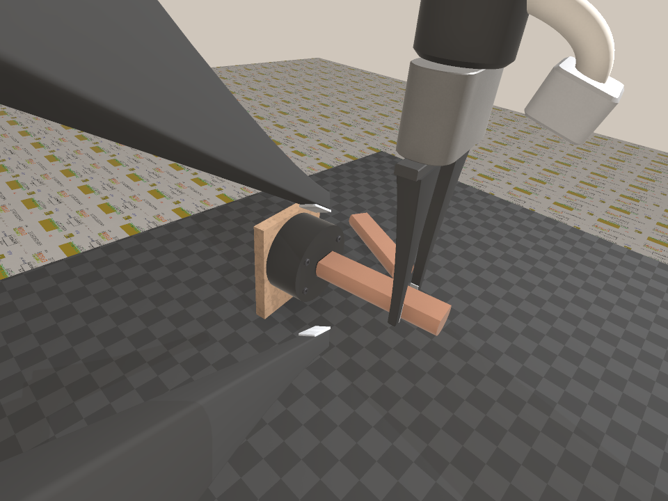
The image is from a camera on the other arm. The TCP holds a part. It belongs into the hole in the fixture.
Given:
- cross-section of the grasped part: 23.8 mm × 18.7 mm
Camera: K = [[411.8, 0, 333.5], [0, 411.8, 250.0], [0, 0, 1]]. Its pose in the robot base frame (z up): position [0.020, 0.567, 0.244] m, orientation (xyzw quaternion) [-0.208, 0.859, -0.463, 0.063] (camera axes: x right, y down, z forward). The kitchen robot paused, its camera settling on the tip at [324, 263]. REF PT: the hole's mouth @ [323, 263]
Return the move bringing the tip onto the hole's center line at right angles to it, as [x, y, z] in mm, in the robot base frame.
[-0.1, -0.7, -1.1]

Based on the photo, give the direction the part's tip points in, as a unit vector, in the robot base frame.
[0.99, -0.17, 0.00]

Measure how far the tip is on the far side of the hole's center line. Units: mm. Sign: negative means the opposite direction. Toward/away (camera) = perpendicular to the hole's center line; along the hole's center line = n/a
-1.3

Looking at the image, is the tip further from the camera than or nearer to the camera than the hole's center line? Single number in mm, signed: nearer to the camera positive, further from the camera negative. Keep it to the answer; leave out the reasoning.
1.3

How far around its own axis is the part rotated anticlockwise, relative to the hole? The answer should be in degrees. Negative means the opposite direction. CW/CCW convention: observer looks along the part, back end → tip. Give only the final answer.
1

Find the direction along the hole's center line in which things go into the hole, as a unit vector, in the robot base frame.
[0.99, -0.17, 0.00]
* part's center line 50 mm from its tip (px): [379, 289]
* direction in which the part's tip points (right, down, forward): [-0.82, -0.38, 0.42]
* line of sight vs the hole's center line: 64°
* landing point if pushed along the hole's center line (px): [323, 262]
